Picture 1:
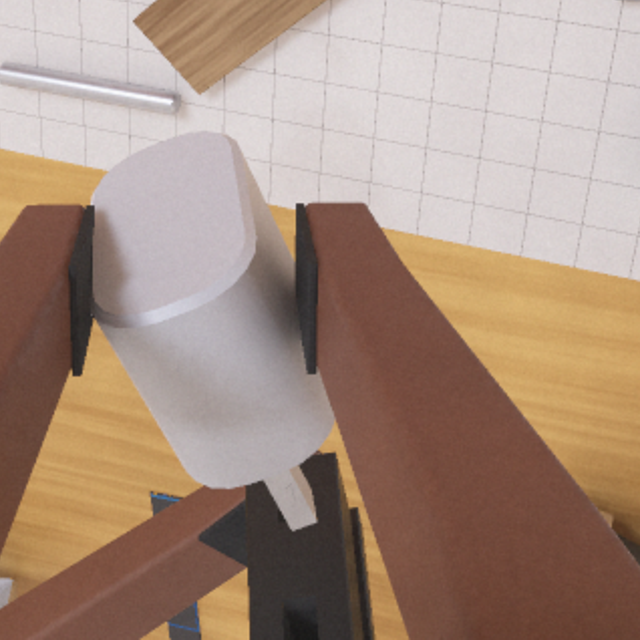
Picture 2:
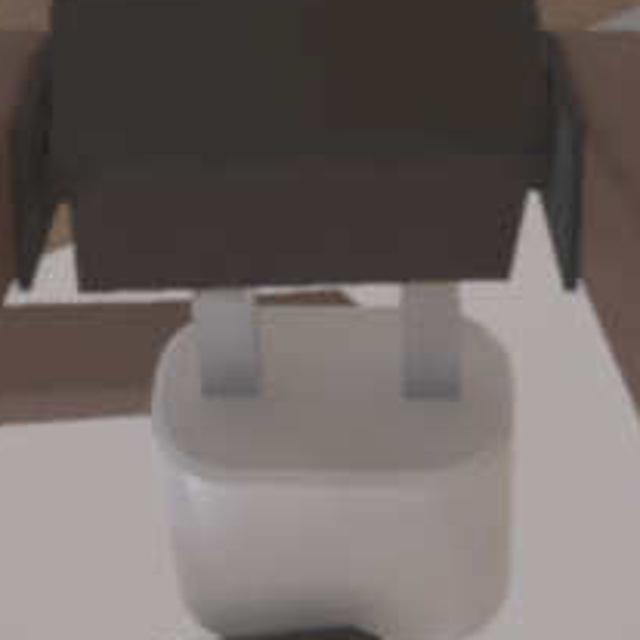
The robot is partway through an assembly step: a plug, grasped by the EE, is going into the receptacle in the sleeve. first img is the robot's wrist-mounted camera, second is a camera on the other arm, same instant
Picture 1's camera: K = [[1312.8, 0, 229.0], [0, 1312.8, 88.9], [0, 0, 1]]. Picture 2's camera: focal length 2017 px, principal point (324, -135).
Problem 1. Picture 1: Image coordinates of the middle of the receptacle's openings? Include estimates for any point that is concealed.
(296, 558)

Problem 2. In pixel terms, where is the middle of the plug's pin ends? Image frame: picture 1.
(293, 457)

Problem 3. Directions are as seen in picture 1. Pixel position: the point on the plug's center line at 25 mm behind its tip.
(234, 347)

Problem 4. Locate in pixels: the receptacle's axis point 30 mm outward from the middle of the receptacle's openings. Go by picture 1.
(262, 441)

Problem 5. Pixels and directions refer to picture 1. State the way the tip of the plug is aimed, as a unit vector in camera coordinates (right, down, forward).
[0.37, 0.79, 0.49]

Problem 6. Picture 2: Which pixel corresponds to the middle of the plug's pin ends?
(325, 284)

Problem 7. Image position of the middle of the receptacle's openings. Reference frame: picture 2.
(291, 214)

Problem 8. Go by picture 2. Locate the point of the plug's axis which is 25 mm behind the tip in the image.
(335, 428)

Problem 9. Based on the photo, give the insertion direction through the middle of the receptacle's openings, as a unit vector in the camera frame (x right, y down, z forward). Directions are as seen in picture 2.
[0.04, -0.65, -0.75]

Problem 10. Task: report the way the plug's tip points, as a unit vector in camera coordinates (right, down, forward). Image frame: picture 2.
[-0.04, -0.78, -0.63]

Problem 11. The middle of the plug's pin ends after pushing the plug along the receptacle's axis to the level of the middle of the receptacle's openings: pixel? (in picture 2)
(334, 184)

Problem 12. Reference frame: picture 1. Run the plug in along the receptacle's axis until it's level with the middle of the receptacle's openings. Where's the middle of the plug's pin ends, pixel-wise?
(313, 532)

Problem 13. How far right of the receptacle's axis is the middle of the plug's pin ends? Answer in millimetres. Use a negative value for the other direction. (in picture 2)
4

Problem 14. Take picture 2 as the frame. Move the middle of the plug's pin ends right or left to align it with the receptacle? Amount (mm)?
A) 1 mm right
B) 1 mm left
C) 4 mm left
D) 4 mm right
C

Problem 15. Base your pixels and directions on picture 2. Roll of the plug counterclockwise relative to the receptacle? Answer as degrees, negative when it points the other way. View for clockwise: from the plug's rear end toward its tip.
5.7

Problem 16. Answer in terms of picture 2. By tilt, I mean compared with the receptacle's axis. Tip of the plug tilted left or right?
Left

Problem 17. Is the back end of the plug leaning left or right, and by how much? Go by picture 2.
Right, 5.3°

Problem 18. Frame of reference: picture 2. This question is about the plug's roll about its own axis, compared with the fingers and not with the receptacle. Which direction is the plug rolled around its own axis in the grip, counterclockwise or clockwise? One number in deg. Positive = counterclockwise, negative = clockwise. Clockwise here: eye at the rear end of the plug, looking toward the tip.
4.3

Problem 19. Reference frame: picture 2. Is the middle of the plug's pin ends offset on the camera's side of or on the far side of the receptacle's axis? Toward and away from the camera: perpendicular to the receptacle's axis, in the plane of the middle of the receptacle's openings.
far side

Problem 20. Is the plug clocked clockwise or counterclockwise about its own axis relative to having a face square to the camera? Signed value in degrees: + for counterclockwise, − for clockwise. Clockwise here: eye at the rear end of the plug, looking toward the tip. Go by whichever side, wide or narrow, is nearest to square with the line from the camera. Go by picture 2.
5.3

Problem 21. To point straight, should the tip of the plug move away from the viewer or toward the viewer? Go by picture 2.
toward
